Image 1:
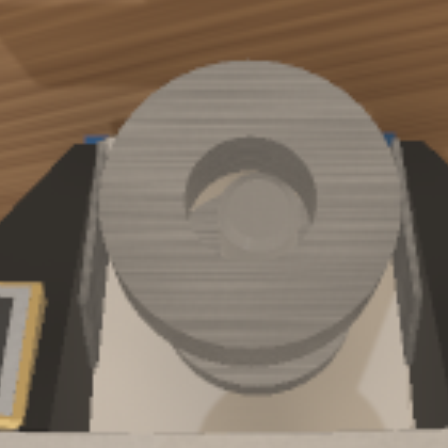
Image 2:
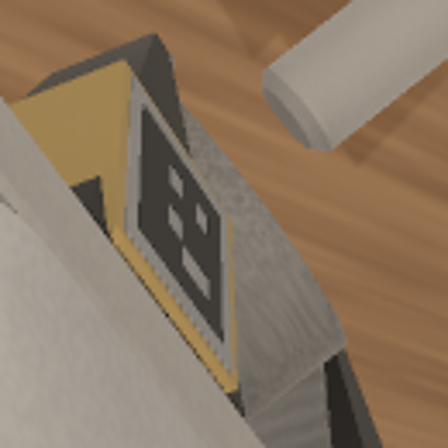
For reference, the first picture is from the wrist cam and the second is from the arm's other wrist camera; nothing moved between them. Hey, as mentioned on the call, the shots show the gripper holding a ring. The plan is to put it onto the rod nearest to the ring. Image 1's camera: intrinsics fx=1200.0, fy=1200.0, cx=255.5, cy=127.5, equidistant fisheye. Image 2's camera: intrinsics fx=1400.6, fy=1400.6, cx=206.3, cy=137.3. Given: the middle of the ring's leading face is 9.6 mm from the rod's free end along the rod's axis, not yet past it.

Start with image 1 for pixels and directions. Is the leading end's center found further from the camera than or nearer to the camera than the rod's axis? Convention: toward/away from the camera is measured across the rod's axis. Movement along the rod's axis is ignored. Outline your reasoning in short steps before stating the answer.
Image 1: leading end at [248, 229], rod at [258, 208]
Image 2: leading end at [242, 209], rod at [286, 118]
Let g be the gap along the axis, d the offset away from image 1's camera, and s the offset to the right in image 1
s ≈ -1.2 mm
In image 1 it looks -2.4 mm out along the axis: 0.28 g + 0.96 d + 0.01 s = -2.4
In image 2 it looks 8.8 mm out along the axis: 0.98 g + 0.14 d - 0.11 s = 8.8
Solving: g = 9.6 mm, d = -5.3 mm
Answer: Nearer
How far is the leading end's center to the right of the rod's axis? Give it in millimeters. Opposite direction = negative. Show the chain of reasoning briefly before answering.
Leading end at [248, 229], rod at [258, 208]
Gap along the axis ≈ 9.6 mm
Pushed straight on, it lands at [249, 249]
Its miss has a component of 9.3 px to the left
Scale that way ≈ 7.96 px/mm
Offset = 9.3 / 7.96 = 1.2 mm
Answer: -1.2
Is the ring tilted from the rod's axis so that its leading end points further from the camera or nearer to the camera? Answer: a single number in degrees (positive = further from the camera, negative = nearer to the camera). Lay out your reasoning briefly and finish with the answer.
Leading end at [248, 229]
10 mm back along its center line: [250, 203]
If it were straight, that would be at [248, 204]
The difference has a component of 1.7 px further from the camera
At about 8.75 px/mm, that's 1.7 / 8.75 = 0.2 mm
Its back end leans asin(0.2 / 10) = 1° that way, so its leading end points nearer to the camera
Answer: -1
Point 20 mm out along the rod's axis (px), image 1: [259, 157]
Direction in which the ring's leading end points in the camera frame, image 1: [-0.02, 0.36, 0.93]
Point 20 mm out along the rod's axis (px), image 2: [129, 241]
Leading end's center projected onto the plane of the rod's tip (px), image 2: [318, 148]
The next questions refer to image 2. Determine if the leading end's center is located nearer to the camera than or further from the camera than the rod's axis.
Nearer
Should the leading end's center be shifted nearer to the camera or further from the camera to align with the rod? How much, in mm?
Further, 3.4 mm
